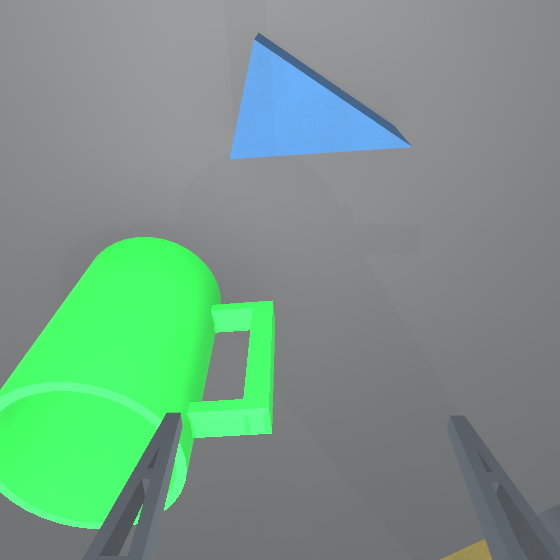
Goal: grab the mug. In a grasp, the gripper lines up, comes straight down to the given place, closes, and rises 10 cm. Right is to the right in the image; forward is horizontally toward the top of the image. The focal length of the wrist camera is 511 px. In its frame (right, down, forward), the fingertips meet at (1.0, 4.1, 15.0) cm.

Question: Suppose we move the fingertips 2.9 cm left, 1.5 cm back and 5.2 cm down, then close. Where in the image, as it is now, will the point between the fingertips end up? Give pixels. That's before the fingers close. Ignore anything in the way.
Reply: (233, 352)

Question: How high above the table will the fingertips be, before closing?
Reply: 5.8 cm

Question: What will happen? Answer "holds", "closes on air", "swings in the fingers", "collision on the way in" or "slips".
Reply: holds
